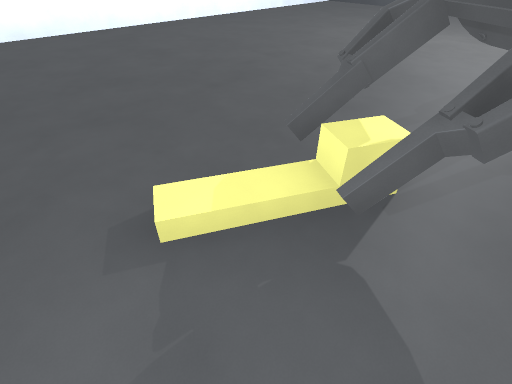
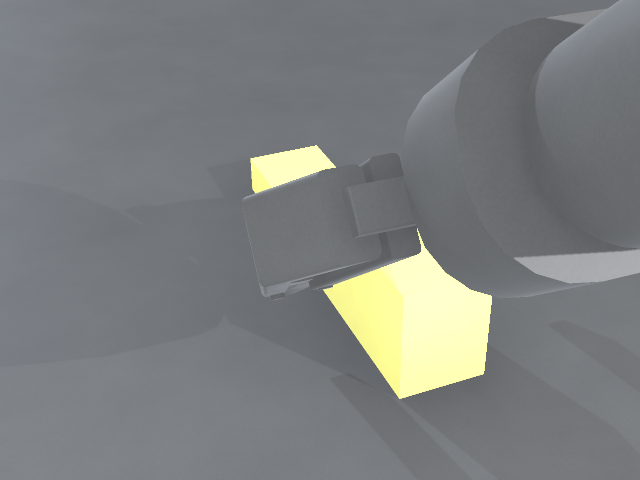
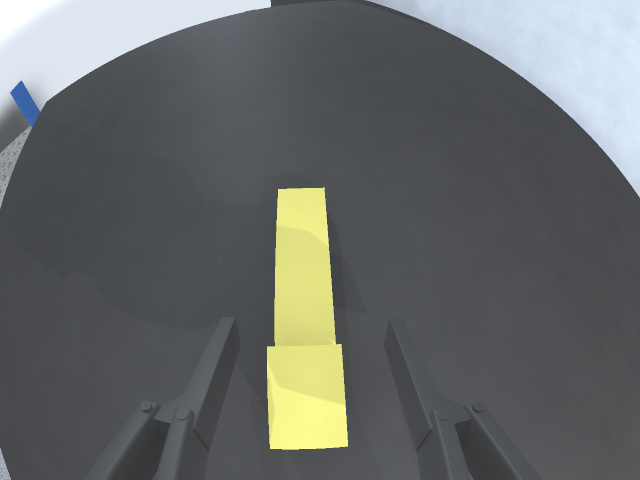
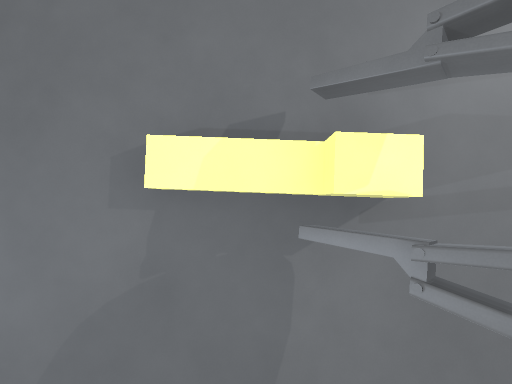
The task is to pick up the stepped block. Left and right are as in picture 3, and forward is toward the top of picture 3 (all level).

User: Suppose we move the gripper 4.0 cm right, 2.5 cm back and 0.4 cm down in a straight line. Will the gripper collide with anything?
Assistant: Yes
